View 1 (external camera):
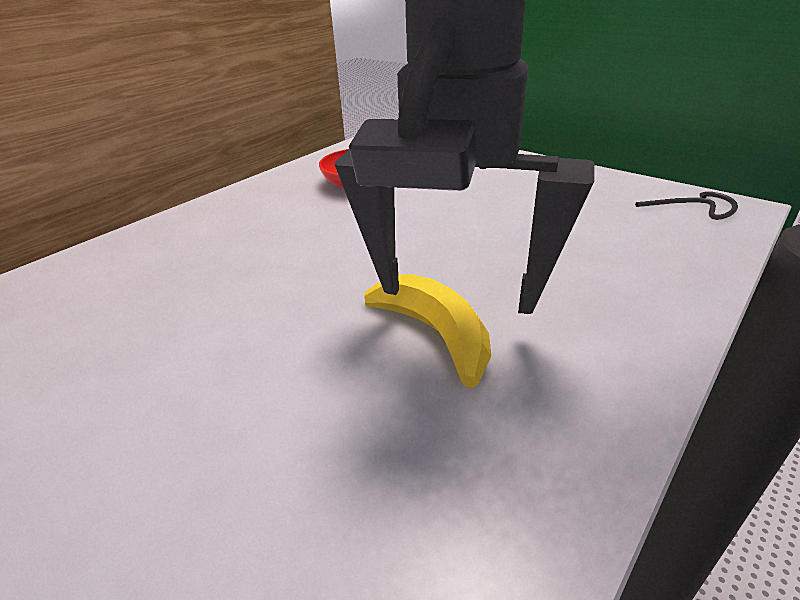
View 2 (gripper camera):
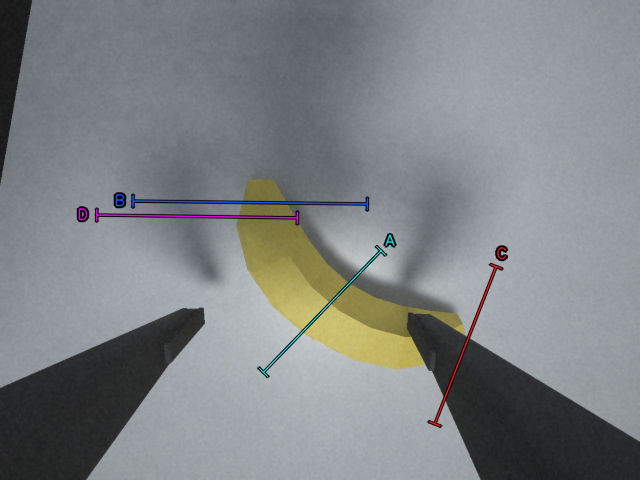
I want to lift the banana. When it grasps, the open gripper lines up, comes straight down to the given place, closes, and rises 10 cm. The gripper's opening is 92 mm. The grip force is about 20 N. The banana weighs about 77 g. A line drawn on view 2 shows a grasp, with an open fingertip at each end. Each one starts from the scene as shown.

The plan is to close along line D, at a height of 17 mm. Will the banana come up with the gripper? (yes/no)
no

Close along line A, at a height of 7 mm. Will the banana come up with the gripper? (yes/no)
yes
